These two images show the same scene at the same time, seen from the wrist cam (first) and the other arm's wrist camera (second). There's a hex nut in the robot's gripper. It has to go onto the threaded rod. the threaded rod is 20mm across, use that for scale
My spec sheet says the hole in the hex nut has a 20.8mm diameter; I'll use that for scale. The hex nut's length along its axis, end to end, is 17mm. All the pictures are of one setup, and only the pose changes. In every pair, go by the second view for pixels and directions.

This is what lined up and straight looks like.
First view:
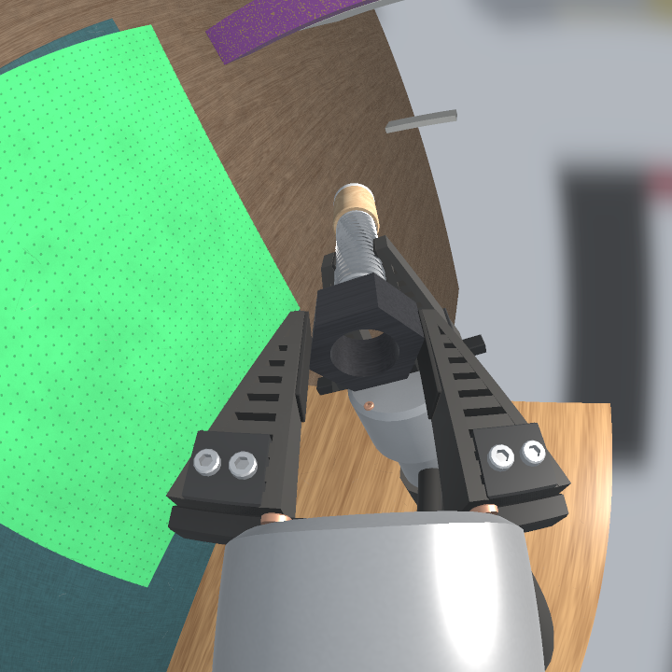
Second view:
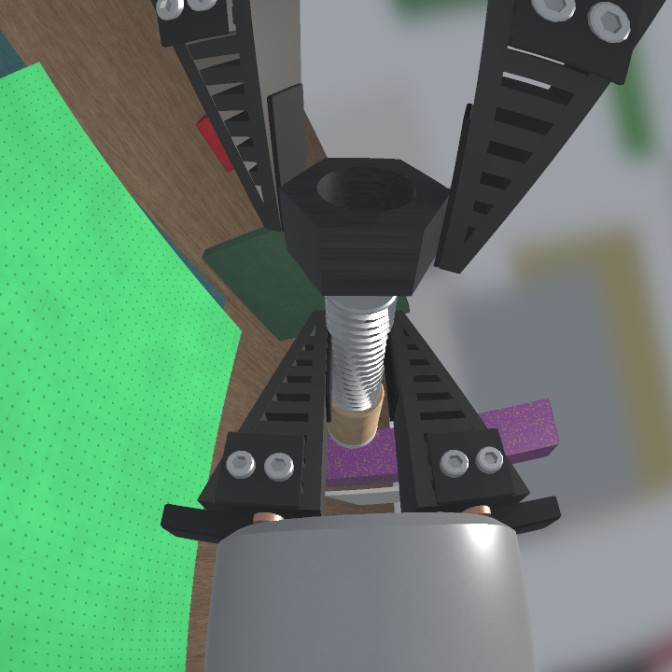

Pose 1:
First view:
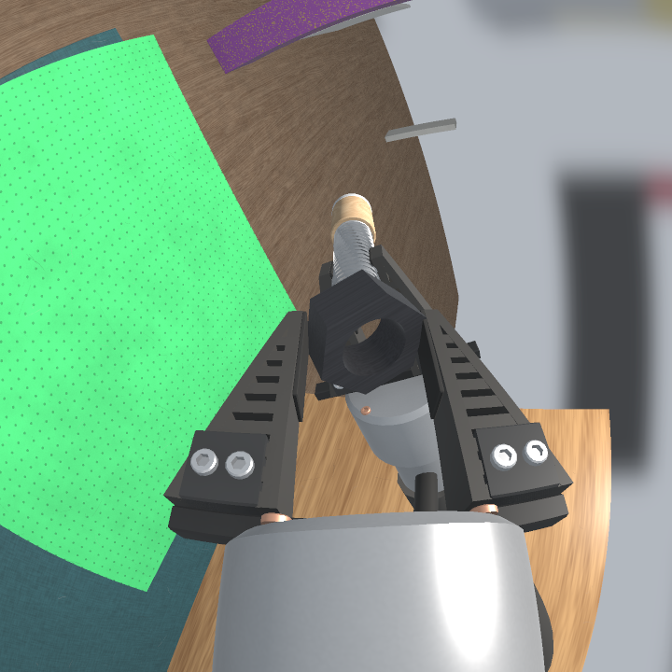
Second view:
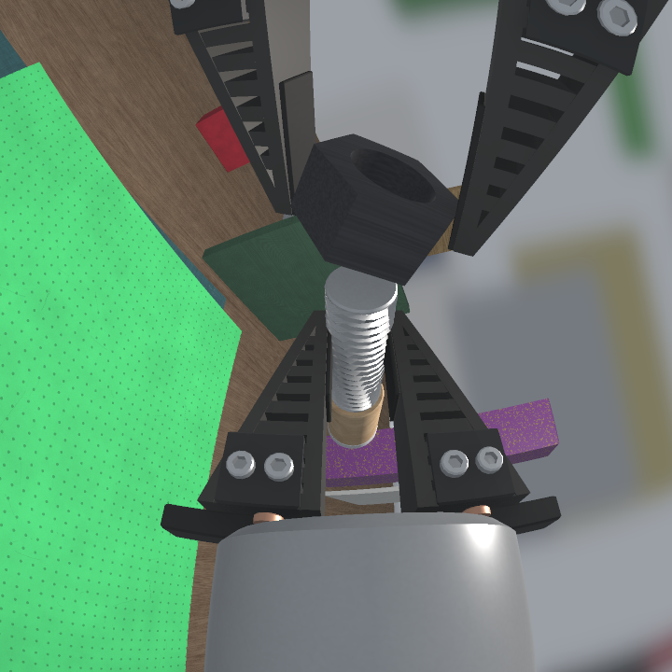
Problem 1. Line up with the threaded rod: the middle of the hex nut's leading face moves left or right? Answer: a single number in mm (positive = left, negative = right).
0
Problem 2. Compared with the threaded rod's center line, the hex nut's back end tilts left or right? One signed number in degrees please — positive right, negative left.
22
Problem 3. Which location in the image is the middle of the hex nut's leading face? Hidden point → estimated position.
[362, 230]
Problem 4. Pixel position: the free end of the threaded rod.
[361, 284]

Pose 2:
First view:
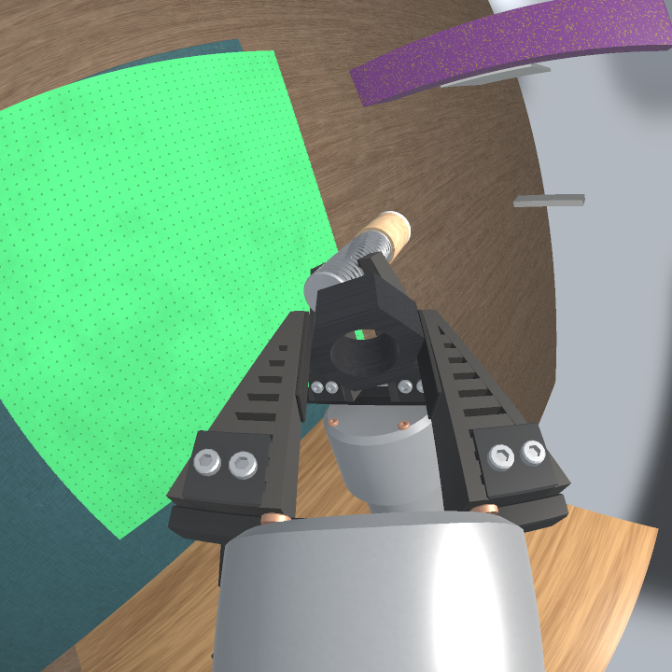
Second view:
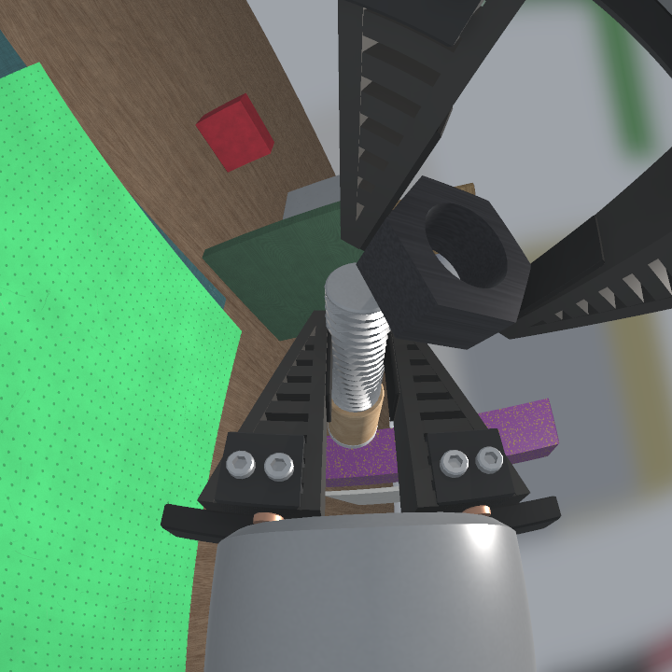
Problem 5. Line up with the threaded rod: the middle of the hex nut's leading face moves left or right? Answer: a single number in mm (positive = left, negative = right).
16
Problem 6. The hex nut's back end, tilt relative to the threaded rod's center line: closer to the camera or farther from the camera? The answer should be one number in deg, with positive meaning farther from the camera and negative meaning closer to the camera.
-13
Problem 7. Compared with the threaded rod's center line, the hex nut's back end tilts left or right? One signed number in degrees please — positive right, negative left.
20
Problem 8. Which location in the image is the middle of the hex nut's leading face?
[428, 281]
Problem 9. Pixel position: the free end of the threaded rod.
[361, 284]

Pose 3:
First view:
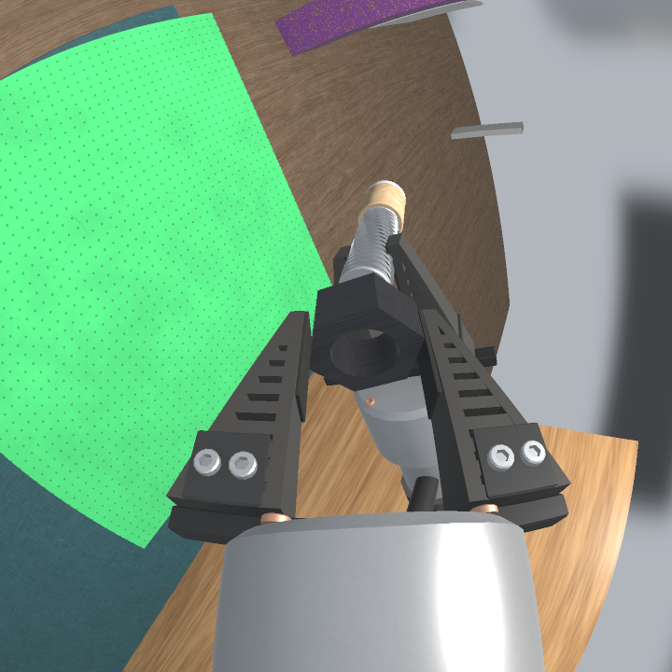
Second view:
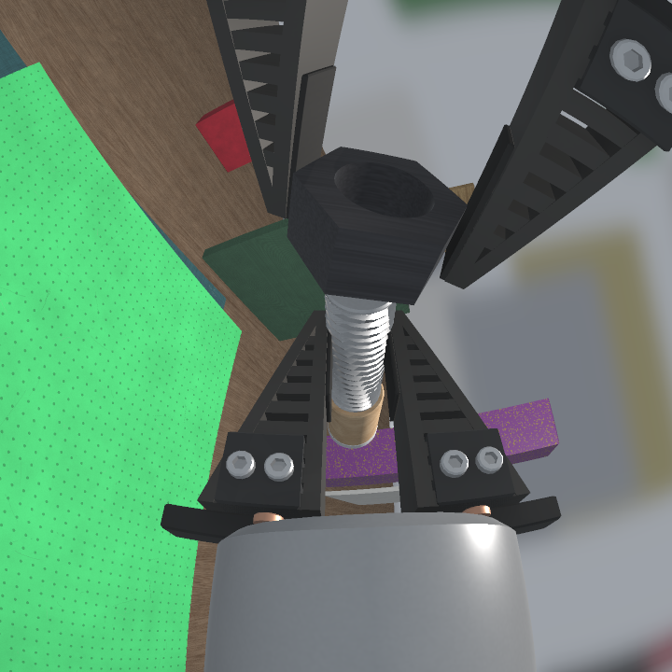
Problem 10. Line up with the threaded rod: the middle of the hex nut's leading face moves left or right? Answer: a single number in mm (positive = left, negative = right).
1
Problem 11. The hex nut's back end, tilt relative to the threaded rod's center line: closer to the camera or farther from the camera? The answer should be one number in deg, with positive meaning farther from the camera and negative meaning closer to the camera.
-3
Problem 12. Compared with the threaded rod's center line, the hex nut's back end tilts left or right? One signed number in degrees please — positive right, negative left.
10
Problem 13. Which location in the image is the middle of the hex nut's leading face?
[366, 248]
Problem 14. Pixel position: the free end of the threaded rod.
[361, 284]

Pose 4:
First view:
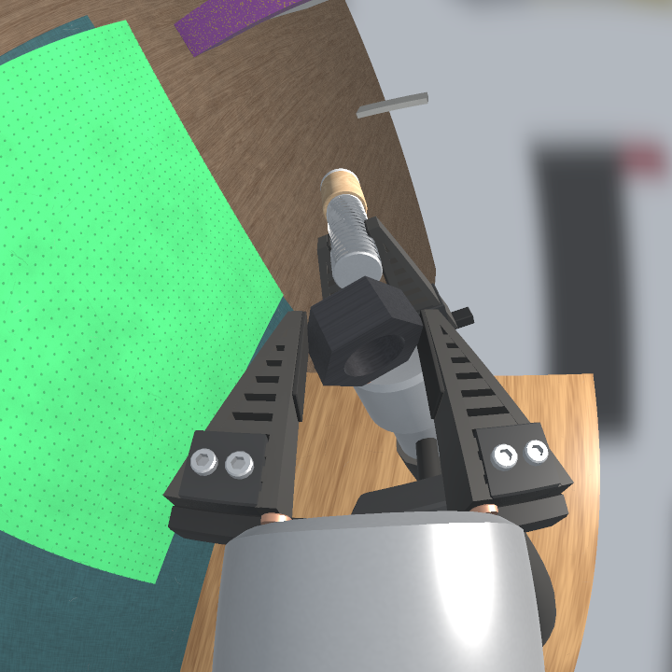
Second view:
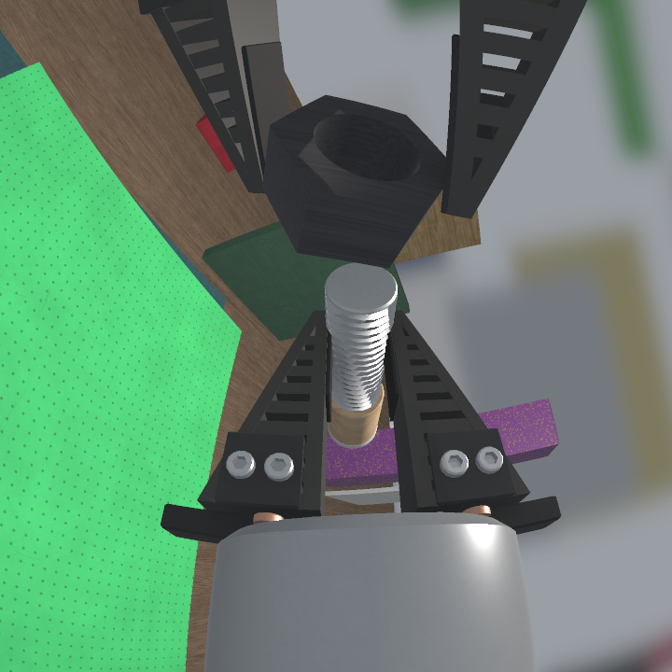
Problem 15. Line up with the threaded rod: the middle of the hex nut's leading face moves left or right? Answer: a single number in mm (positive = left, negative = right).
-4
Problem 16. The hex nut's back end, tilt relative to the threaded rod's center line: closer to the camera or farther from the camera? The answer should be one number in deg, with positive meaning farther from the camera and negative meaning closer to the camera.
-15
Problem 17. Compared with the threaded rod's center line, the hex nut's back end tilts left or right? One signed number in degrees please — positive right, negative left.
15
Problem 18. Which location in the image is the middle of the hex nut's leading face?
[345, 203]
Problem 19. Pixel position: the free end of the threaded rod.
[361, 284]
